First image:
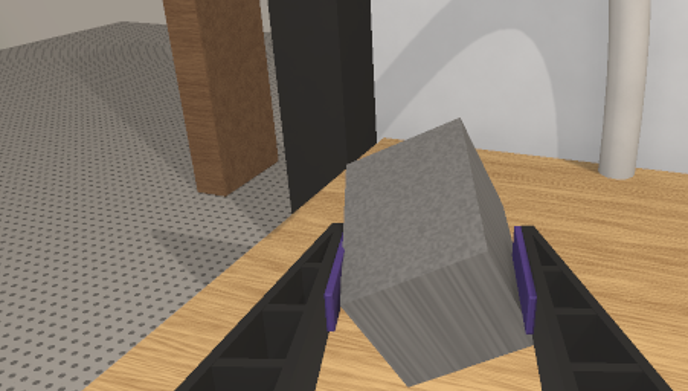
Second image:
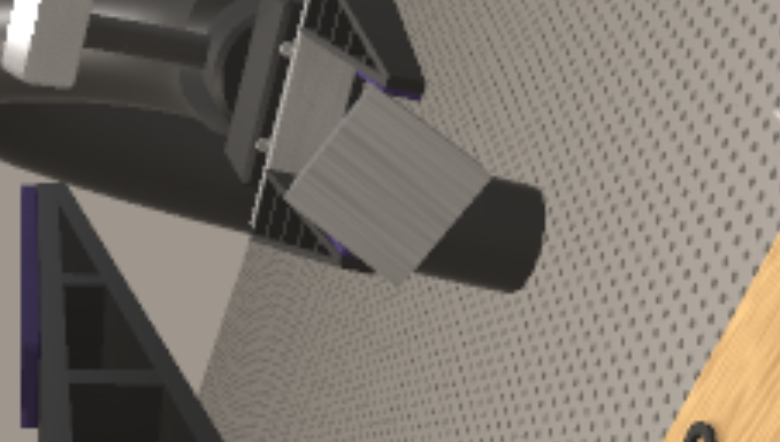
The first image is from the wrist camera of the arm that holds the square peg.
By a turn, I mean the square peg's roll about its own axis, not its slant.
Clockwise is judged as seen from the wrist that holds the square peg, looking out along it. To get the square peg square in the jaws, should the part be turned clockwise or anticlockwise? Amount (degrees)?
24 degrees clockwise

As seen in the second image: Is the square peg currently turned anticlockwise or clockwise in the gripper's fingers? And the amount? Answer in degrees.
24 degrees clockwise

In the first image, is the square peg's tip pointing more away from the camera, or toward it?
Away
